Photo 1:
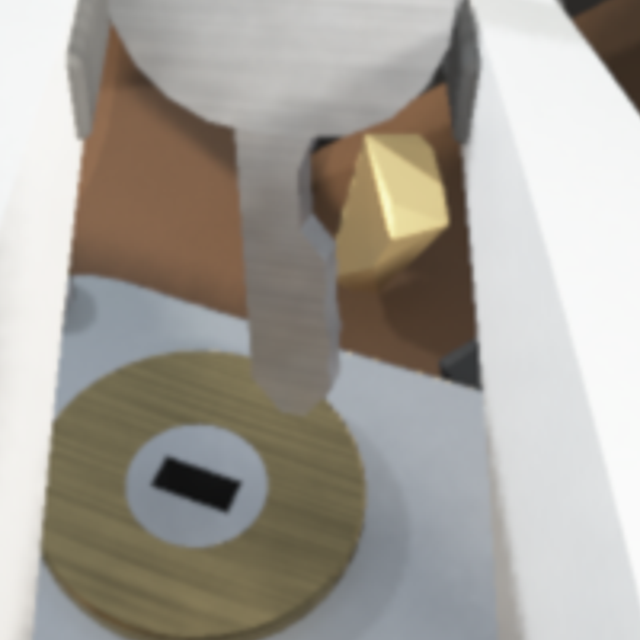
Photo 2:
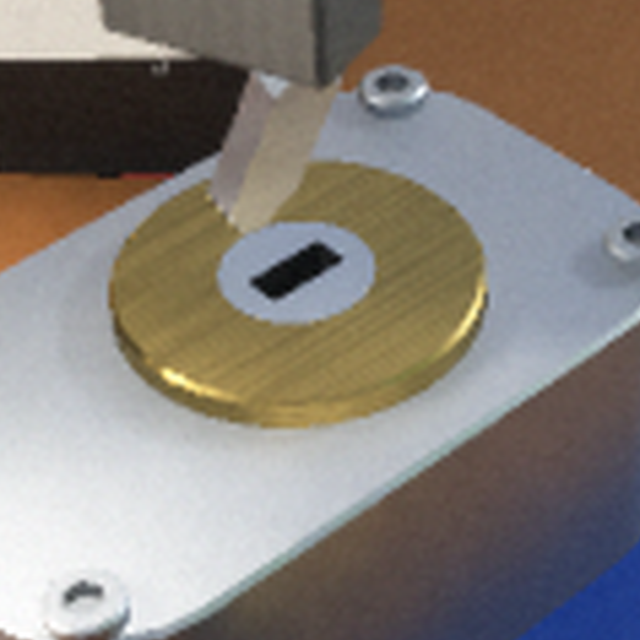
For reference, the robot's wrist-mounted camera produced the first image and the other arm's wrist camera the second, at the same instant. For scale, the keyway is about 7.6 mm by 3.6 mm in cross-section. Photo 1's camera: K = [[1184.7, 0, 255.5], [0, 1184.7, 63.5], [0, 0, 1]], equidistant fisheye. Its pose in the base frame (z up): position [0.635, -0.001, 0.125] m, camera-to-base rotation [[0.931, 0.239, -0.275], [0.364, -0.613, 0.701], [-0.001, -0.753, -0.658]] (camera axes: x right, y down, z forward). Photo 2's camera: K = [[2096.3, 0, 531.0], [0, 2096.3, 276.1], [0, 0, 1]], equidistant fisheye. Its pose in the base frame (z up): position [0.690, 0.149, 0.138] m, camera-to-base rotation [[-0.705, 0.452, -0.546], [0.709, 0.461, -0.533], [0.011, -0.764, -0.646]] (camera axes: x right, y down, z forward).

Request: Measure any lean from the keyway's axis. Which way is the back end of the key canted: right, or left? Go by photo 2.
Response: It's canted right.
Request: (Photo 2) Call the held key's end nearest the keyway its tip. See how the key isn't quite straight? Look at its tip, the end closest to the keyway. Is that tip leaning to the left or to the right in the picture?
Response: Left
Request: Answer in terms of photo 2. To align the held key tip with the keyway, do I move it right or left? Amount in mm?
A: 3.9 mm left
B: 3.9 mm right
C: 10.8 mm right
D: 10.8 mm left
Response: B
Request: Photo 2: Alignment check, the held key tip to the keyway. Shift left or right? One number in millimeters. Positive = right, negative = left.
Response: +3.9
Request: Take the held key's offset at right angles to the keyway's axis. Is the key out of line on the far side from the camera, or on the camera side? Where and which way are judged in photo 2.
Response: On the camera side, 8.0 mm.
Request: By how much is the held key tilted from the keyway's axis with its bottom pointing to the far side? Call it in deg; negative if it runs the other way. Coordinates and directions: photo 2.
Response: +9
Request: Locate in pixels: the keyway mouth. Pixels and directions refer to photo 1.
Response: [196, 484]
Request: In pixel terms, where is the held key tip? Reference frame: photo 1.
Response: [298, 404]
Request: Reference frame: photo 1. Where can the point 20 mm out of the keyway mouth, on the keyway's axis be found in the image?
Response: [185, 361]
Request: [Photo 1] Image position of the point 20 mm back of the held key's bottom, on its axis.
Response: [288, 189]
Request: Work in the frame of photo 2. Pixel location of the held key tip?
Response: [240, 218]
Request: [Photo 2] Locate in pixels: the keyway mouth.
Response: [296, 271]
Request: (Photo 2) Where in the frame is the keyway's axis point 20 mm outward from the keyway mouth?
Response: [280, 67]
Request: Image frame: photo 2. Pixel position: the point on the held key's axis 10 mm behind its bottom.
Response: [277, 123]
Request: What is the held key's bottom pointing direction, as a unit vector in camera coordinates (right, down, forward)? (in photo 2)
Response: [-0.35, 0.65, 0.67]
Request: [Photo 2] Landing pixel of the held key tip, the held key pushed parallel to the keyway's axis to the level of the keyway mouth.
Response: [253, 341]
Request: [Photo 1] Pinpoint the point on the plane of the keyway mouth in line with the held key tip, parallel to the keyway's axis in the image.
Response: [295, 475]
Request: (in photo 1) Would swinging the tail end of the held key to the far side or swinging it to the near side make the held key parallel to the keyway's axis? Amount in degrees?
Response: 21° to the near side
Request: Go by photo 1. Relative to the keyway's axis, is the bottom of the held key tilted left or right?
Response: Right
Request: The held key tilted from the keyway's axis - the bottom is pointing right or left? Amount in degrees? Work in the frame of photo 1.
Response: 3° right
